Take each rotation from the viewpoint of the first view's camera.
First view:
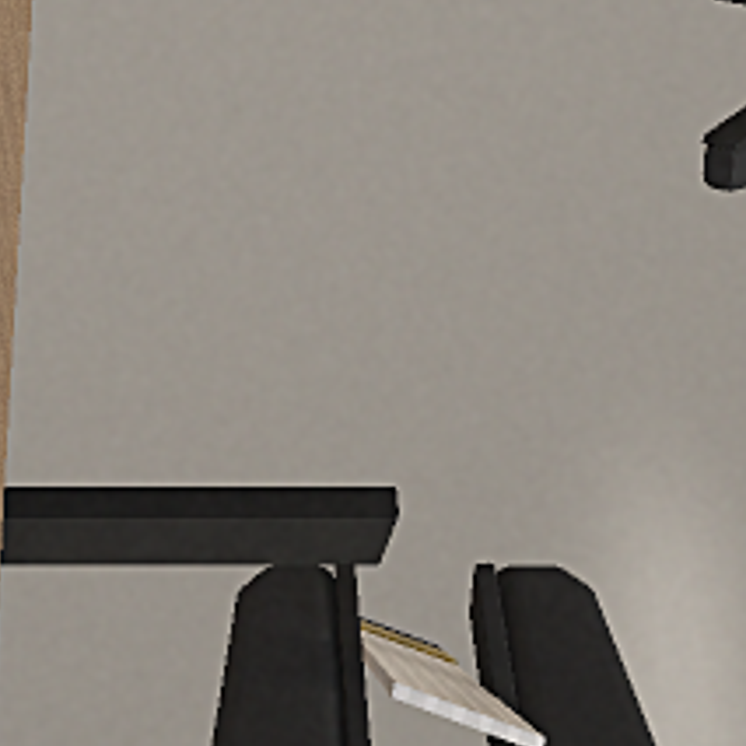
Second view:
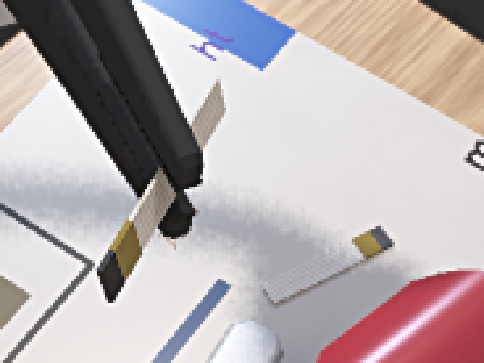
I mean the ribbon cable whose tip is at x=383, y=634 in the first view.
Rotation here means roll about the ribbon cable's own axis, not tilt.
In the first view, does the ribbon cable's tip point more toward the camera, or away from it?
away
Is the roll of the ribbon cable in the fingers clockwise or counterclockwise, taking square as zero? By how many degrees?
19 degrees clockwise
